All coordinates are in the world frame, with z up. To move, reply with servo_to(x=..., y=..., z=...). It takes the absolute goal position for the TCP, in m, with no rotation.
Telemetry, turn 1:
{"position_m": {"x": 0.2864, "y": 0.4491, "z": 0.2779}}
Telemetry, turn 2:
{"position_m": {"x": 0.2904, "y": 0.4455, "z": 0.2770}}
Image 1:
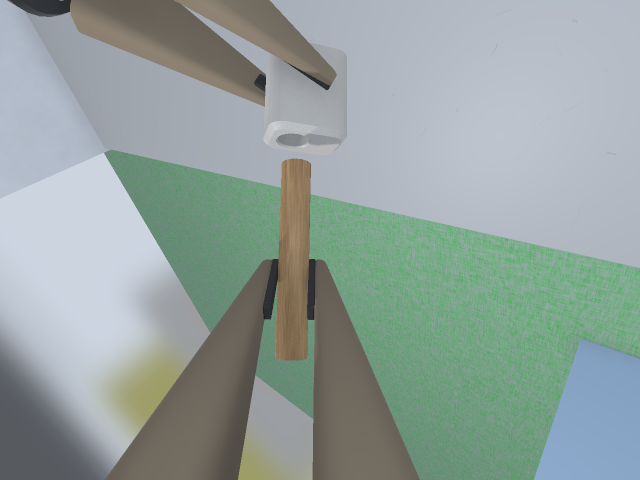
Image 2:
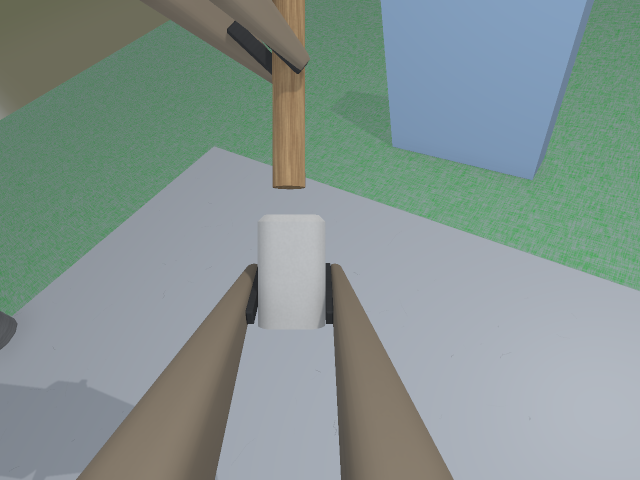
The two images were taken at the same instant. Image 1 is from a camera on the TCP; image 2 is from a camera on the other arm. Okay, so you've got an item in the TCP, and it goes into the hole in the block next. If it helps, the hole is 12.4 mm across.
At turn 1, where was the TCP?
{"x": 0.2864, "y": 0.4491, "z": 0.2779}
